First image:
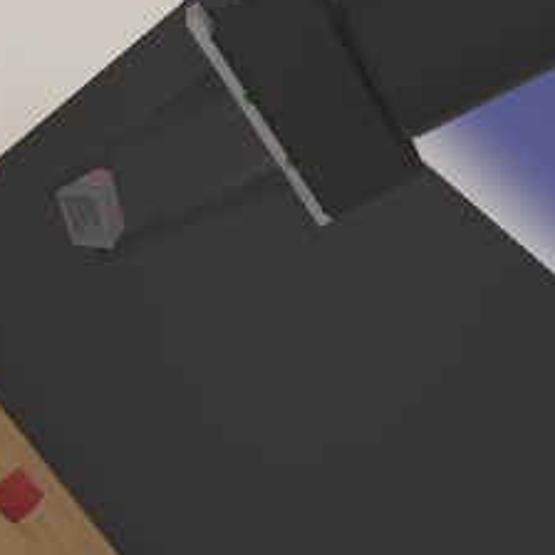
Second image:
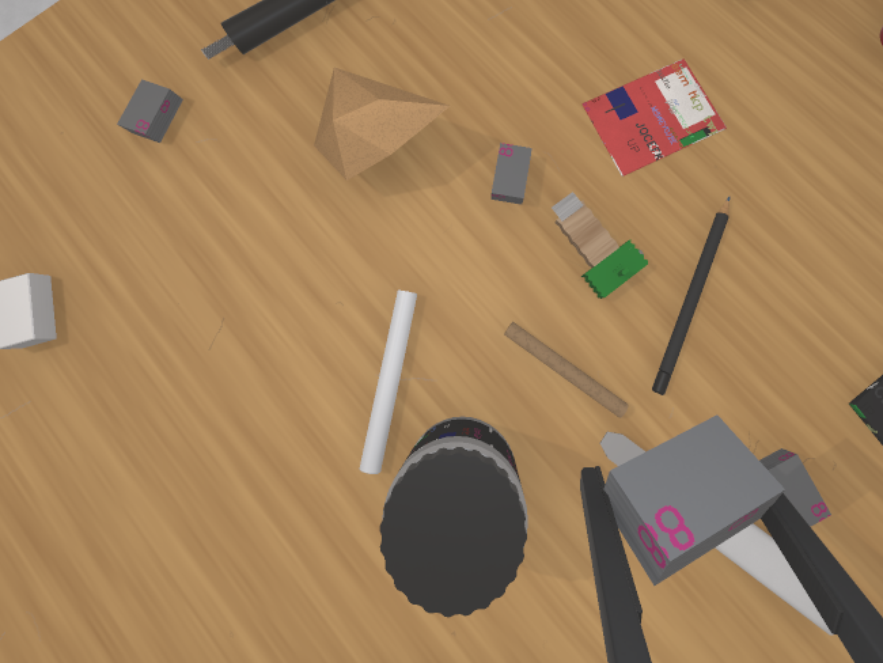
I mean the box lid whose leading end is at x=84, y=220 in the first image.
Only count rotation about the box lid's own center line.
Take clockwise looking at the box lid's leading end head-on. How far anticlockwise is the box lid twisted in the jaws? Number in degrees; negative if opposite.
-25
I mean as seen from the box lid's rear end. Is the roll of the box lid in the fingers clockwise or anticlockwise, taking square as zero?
anticlockwise
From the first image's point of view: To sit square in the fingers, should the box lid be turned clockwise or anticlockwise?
anticlockwise
